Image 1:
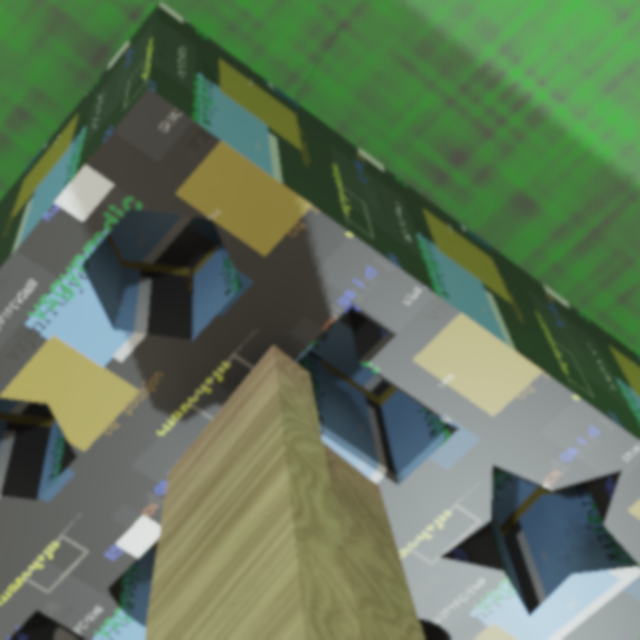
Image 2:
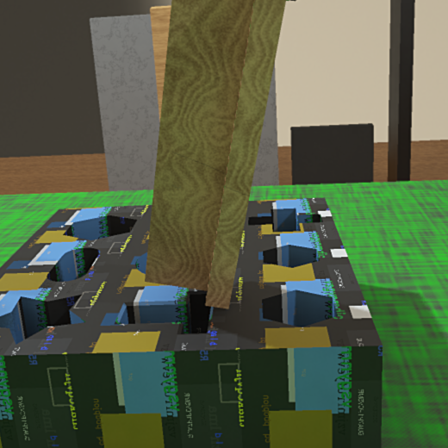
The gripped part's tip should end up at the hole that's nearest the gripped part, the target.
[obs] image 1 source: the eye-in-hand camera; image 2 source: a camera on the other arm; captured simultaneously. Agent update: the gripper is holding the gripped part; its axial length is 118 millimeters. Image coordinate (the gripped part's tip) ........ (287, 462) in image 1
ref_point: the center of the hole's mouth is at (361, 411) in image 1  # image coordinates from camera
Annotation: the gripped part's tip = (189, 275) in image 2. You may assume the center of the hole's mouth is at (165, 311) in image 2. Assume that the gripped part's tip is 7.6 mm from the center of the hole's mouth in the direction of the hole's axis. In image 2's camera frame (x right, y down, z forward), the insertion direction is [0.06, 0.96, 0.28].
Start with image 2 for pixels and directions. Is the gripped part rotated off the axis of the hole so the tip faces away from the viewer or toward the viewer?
Away

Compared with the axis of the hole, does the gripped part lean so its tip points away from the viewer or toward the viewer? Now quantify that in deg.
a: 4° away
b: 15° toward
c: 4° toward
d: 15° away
d

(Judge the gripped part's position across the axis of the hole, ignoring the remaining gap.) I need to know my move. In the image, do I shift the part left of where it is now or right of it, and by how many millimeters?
Left of it, 9 mm

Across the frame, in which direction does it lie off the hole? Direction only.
right

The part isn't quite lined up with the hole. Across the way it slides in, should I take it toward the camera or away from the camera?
toward

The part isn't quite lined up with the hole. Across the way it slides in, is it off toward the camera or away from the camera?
away

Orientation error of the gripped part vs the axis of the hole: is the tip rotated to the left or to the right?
Left

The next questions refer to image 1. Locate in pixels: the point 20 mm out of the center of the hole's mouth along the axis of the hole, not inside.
(375, 487)

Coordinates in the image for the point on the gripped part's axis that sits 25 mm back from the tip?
(294, 525)

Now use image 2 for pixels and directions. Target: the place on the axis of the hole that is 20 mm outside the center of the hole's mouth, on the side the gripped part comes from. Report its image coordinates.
(160, 258)

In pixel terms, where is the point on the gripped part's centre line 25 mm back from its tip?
(197, 218)

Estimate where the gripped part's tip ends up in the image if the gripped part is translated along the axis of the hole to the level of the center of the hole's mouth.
(190, 294)

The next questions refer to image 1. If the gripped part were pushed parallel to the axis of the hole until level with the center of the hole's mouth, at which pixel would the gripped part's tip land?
(284, 434)

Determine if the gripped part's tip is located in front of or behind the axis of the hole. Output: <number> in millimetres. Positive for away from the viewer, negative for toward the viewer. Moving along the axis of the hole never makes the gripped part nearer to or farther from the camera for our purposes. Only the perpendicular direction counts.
3

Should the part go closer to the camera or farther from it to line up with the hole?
Closer
